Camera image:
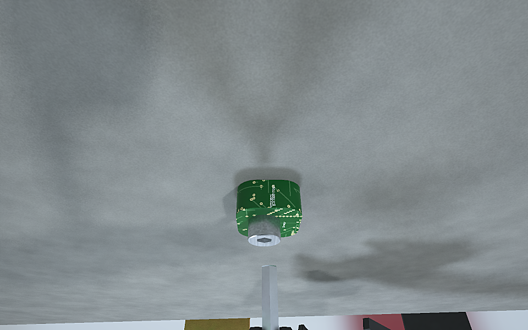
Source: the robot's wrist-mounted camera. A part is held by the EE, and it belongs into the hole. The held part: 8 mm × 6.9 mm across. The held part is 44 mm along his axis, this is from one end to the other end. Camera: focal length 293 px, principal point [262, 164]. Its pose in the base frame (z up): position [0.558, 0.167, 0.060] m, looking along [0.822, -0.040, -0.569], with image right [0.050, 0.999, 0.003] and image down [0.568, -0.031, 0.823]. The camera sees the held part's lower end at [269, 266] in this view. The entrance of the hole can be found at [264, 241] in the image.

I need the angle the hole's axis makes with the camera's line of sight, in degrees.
70°

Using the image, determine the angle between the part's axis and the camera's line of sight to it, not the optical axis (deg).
77°

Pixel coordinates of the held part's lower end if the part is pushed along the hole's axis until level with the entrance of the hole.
[268, 238]

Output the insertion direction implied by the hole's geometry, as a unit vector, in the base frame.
[0.00, 0.00, -1.00]

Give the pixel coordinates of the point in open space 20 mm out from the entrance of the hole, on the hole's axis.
[264, 283]

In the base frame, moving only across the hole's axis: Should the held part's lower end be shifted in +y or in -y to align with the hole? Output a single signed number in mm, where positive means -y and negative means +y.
2.3

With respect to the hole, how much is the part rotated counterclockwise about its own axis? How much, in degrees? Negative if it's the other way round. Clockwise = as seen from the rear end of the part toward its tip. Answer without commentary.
0

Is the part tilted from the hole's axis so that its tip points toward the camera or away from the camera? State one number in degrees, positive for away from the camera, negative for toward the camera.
-2

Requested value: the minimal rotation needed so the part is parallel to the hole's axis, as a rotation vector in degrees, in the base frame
[0, -2, 0]

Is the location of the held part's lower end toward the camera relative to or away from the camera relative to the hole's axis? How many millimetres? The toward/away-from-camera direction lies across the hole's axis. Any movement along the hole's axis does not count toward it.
toward, 3.8 mm

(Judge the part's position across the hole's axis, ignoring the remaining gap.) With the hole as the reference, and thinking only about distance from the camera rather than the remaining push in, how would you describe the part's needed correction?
Further from the camera

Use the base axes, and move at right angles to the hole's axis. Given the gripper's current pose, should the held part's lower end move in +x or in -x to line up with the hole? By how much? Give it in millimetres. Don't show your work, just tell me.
+x, 3.8 mm

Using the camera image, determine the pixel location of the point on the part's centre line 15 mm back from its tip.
[269, 302]

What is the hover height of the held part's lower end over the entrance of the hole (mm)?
13.6 mm
